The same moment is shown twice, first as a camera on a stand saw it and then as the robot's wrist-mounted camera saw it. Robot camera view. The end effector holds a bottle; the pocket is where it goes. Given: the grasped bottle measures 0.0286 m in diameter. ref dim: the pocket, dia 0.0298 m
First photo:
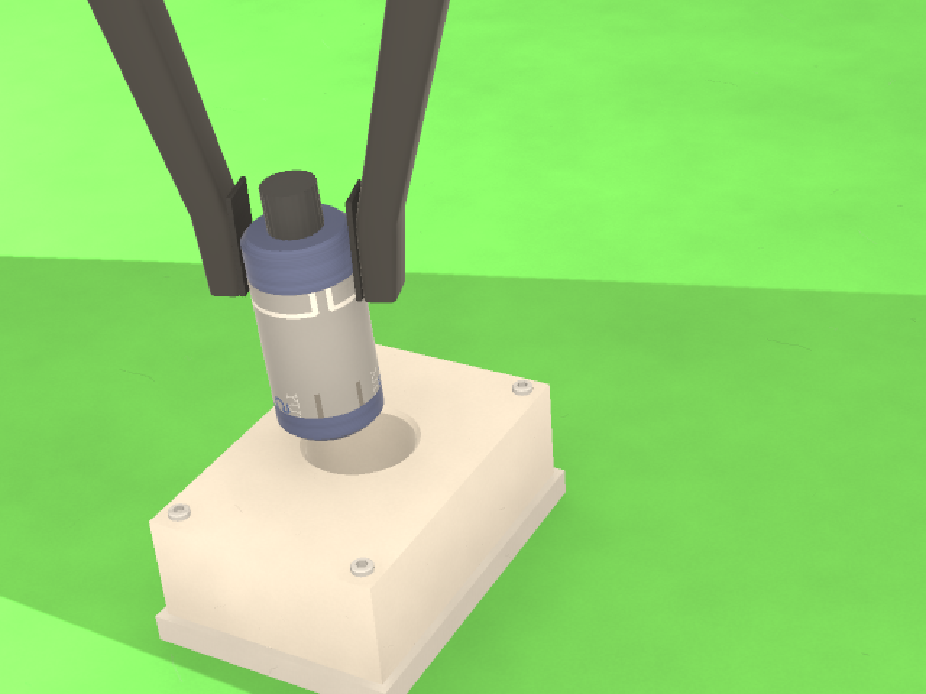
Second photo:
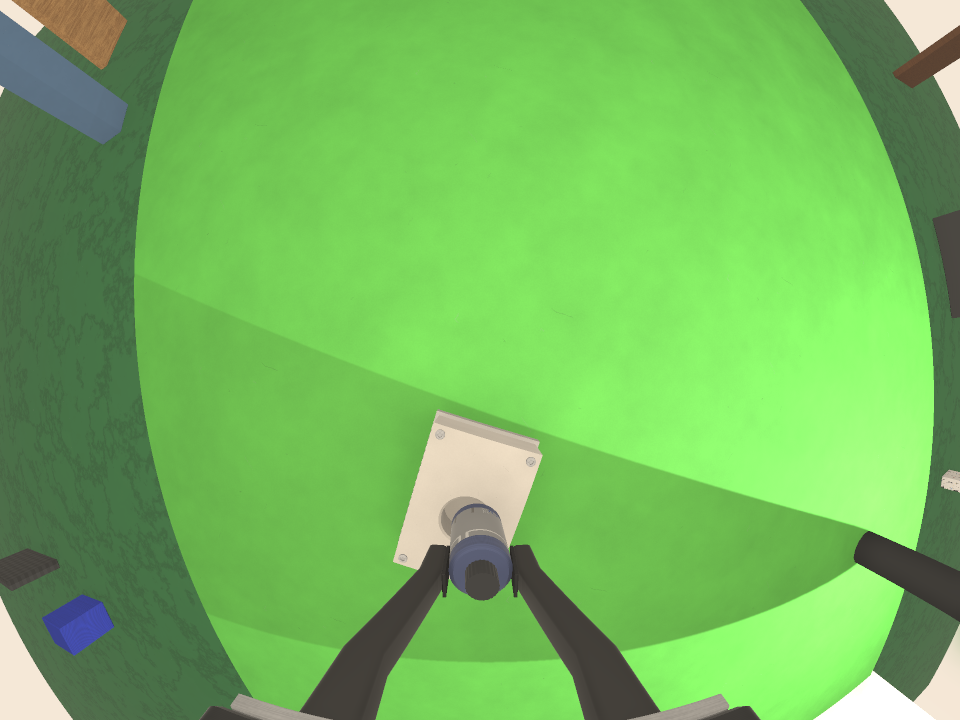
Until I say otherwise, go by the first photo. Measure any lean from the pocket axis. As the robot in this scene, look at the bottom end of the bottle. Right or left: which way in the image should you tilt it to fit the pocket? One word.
left
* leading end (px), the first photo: (331, 413)
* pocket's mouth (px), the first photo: (360, 438)
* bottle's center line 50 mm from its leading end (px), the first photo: (300, 249)
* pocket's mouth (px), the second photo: (465, 521)
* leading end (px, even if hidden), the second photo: (476, 525)
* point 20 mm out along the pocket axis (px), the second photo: (464, 535)
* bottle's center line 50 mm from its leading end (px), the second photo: (480, 566)
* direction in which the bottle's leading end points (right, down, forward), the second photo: [-0.05, 0.02, 1.00]
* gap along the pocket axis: 9 mm
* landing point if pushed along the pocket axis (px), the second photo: (476, 519)
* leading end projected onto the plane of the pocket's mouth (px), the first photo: (335, 440)
